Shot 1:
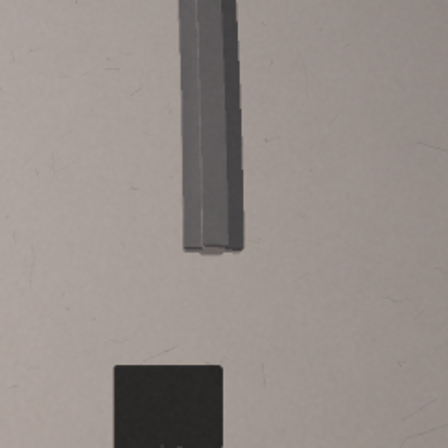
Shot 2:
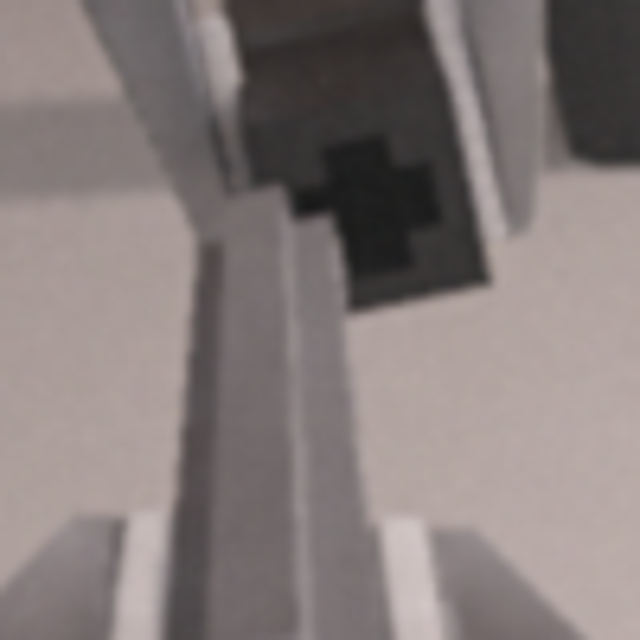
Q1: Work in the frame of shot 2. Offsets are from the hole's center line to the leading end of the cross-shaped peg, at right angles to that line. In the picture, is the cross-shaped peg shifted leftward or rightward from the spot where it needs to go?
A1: It's shifted leftward.

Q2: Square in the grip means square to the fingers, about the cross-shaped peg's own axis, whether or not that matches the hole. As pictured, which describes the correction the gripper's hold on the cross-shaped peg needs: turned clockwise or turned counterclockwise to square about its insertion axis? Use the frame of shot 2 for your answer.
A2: It needs to be turned clockwise.
